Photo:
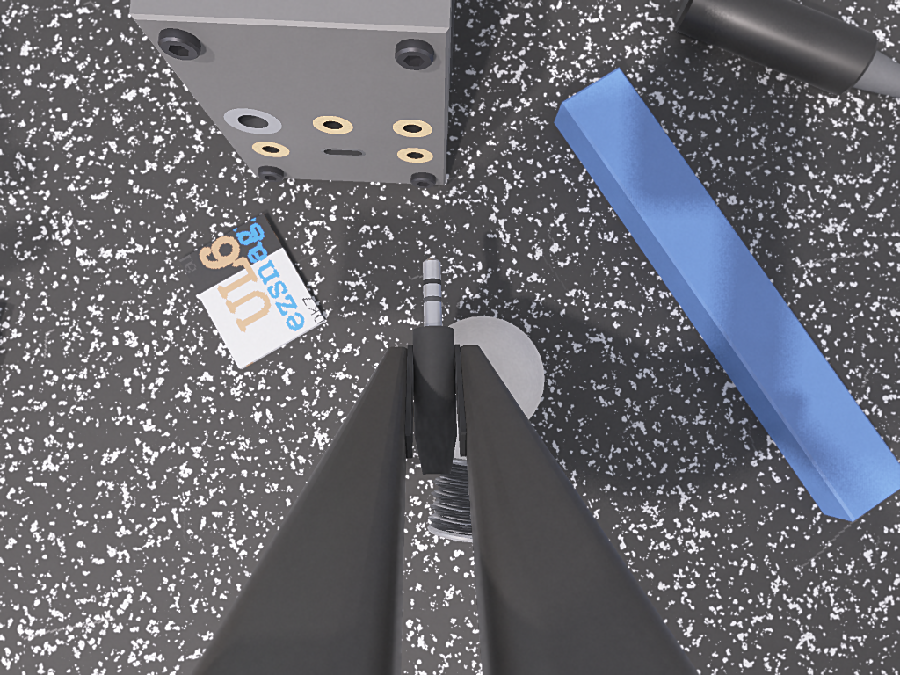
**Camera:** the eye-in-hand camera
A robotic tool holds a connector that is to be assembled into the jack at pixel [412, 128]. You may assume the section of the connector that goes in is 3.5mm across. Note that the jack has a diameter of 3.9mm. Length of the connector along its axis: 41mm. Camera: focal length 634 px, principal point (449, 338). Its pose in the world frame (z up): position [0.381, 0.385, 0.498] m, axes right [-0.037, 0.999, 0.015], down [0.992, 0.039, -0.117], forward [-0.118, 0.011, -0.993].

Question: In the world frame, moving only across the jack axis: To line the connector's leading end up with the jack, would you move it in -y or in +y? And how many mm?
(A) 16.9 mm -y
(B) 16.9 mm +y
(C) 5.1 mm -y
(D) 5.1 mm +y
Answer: C
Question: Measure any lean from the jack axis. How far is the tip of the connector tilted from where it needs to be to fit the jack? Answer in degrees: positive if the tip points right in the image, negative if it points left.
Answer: -3°
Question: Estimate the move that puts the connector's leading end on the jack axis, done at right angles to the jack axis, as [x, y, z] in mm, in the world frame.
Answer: [0.0, -5.1, -2.9]
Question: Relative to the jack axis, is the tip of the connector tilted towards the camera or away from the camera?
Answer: Away
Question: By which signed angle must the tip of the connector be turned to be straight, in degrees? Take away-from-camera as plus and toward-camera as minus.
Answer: -5°
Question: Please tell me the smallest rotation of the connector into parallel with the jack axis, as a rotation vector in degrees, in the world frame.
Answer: [0, 5, -4]
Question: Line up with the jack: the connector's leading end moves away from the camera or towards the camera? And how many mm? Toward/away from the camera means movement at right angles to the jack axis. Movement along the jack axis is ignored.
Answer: 3.1 mm away
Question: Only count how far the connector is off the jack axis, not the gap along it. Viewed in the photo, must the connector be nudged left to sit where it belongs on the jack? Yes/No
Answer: Yes
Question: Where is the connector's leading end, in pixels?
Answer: (431, 260)
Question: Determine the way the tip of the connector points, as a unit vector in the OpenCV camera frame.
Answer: [-0.03, -0.98, 0.20]
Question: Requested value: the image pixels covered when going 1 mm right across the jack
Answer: 4.9
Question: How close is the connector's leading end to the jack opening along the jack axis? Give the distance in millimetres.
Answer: 28.2 mm
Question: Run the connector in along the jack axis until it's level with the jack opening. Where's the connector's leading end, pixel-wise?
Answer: (437, 123)
